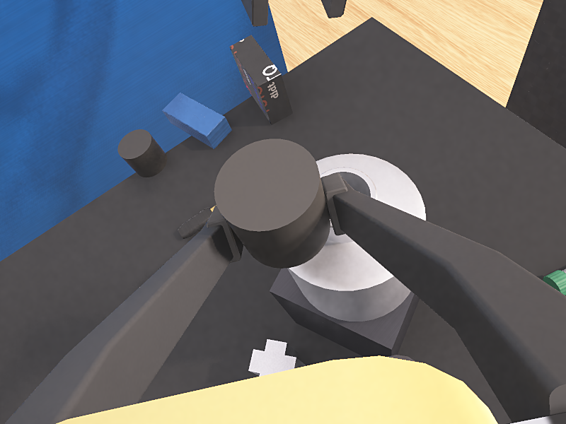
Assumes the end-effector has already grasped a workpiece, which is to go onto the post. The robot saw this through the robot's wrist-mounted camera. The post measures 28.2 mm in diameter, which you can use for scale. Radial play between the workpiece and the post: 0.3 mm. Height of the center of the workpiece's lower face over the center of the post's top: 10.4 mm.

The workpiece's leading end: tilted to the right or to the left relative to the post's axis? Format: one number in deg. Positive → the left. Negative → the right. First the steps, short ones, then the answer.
Leading end at [285, 226]
30 mm back along its center line: [266, 183]
If it were straight, that would be at [264, 183]
The difference has a component of 1.7 px to the right
At about 3.26 px/mm, that's 1.7 / 3.26 = 0.5 mm
Its back end leans asin(0.5 / 30) = 1° that way, so its leading end points to the left
Final answer: 1
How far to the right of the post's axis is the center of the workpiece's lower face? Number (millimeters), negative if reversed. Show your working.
Leading end at [285, 226], post at [341, 196]
Gap along the axis ≈ 10.4 mm
Pushed straight on, it lands at [291, 237]
Its miss has a component of 60.2 px to the left
Scale that way ≈ 2.55 px/mm
Offset = 60.2 / 2.55 = 23.6 mm
Final answer: -23.6
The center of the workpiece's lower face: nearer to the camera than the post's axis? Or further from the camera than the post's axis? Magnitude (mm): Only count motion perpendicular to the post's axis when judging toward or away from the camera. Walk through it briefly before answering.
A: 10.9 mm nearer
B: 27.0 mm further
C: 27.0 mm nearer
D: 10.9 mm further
Leading end at [285, 226], post at [341, 196]
Gap along the axis ≈ 10.4 mm
Pushed straight on, it lands at [291, 237]
Its miss has a component of 24.3 px nearer to the camera
Scale that way ≈ 2.23 px/mm
Offset = 24.3 / 2.23 = 10.9 mm
Final answer: A
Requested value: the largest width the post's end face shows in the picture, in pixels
68 px
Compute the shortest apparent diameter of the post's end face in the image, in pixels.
58 px
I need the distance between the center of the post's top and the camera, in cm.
16.6 cm
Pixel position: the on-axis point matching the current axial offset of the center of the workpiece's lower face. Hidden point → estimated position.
[338, 182]
